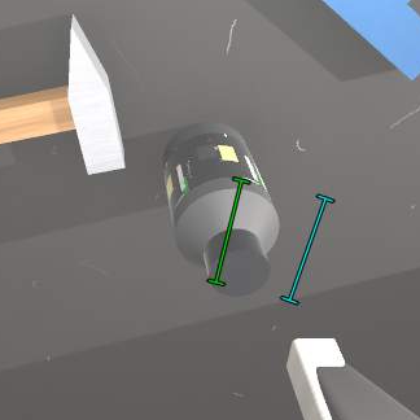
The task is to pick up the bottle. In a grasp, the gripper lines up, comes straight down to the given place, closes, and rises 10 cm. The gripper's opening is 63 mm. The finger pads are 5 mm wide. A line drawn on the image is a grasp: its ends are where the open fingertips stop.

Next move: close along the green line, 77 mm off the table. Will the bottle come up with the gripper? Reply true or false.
true
